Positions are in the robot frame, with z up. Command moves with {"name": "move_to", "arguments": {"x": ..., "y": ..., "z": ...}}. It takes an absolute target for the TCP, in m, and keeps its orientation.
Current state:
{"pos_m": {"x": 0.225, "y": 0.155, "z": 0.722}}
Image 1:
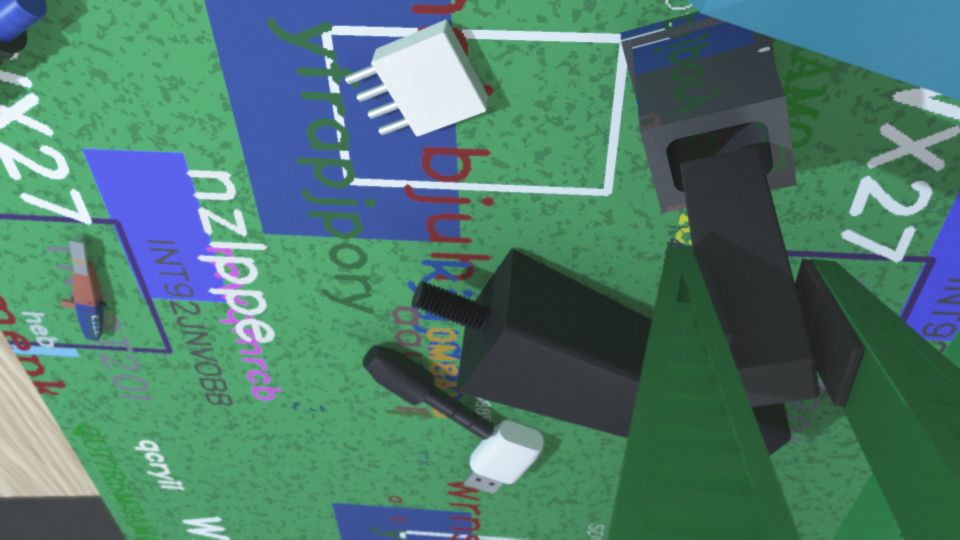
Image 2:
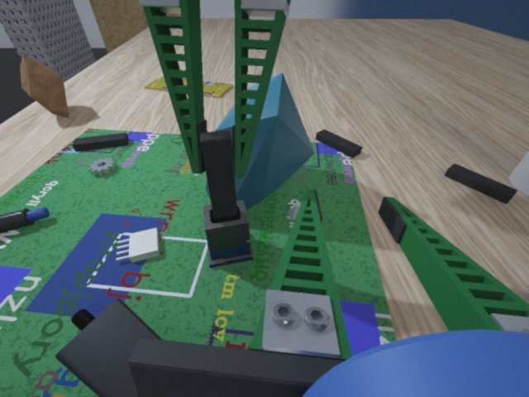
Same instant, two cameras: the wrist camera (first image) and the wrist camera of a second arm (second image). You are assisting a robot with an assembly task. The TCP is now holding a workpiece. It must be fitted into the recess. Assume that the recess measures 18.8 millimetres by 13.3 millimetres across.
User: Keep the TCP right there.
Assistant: {"name": "move_to", "arguments": {"x": 0.225, "y": 0.155, "z": 0.722}}
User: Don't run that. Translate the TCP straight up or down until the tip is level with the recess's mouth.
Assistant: {"name": "move_to", "arguments": {"x": 0.225, "y": 0.155, "z": 0.720}}
